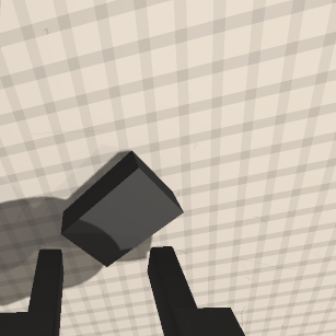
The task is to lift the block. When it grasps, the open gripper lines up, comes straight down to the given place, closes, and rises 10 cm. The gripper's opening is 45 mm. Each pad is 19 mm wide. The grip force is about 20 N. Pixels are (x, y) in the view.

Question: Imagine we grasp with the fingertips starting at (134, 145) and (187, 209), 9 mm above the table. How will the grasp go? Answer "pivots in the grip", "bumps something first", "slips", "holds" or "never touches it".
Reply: holds
